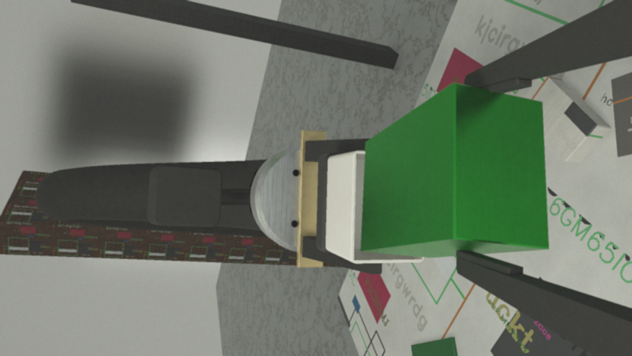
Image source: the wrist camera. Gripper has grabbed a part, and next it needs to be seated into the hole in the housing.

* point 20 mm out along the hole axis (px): (412, 209)

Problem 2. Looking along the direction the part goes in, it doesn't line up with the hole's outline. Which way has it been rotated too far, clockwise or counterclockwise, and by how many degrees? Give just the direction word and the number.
clockwise 6

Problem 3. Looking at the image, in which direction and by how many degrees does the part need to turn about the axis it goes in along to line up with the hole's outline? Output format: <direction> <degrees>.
counterclockwise 6
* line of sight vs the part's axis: 29 degrees

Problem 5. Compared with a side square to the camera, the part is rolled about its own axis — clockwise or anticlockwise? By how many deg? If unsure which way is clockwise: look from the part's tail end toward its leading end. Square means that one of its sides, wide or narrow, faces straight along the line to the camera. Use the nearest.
clockwise, 23 degrees

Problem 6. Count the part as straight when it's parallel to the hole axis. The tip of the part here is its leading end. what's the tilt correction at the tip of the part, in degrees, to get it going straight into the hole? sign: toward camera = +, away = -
-2°
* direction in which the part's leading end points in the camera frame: [-0.30, 0.20, 0.93]
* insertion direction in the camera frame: [-0.26, 0.02, 0.97]
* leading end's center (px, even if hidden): (397, 199)

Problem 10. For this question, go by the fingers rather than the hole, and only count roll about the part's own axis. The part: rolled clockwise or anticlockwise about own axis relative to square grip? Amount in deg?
clockwise, 6 degrees
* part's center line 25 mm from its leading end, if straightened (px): (429, 202)

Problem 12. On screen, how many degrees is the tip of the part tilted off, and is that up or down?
11°, down

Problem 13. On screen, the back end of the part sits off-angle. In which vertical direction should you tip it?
Down
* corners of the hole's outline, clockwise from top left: (356, 153), (424, 156), (422, 259), (353, 260)
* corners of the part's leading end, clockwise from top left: (366, 143), (430, 154), (429, 256), (361, 250)
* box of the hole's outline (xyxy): [353, 153, 424, 260]
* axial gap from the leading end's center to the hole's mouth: 12.3 mm
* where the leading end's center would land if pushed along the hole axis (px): (384, 199)

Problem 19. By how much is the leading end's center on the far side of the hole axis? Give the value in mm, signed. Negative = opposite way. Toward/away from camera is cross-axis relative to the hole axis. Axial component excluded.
-2.7

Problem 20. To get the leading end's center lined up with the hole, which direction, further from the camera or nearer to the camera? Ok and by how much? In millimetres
further, 2.7 mm
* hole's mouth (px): (389, 207)
